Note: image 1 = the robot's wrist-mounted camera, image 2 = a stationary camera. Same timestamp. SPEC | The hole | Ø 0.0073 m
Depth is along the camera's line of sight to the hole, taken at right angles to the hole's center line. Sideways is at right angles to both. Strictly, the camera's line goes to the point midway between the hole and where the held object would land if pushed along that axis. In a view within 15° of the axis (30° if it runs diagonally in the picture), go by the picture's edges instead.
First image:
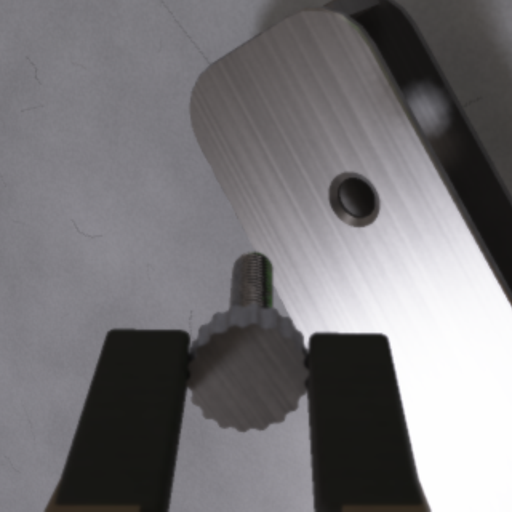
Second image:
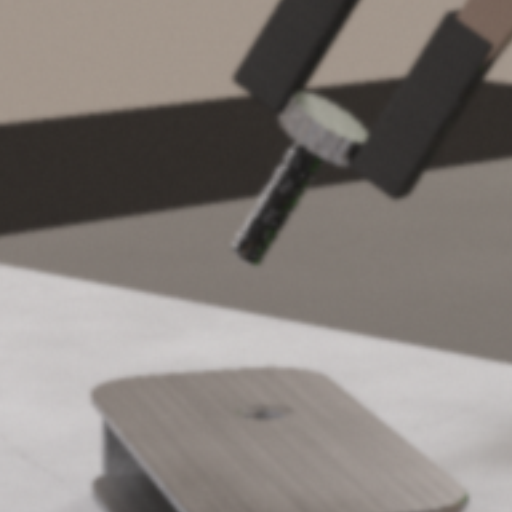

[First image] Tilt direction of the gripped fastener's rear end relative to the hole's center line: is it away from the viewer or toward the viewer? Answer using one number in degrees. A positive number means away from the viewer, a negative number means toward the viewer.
-26
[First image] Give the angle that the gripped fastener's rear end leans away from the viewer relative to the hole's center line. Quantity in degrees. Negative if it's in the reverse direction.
-26
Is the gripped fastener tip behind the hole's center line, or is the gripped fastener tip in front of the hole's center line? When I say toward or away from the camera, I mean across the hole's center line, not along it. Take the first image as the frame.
behind
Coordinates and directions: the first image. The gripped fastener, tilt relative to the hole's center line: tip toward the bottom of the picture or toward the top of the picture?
up
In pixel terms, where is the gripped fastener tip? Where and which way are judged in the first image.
(252, 269)
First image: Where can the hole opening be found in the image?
(353, 199)
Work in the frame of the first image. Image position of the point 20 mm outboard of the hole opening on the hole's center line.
(291, 246)
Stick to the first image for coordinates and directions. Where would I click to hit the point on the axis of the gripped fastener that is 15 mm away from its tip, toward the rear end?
(250, 322)
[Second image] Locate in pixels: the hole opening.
(264, 411)
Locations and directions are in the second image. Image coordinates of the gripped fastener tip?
(244, 256)
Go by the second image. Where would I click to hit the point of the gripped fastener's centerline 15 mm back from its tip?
(291, 181)
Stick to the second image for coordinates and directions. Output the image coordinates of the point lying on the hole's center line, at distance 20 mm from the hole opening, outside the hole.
(264, 292)
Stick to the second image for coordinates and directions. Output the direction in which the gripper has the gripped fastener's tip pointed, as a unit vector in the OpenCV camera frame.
[-0.53, 0.82, 0.22]
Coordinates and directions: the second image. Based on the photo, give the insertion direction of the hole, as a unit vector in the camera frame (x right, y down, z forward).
[-0.01, 0.99, 0.11]
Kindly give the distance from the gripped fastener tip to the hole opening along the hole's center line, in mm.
26
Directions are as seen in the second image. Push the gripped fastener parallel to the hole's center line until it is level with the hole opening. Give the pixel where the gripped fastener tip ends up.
(245, 413)
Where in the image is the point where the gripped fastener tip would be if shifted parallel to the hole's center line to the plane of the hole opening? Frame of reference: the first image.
(339, 205)
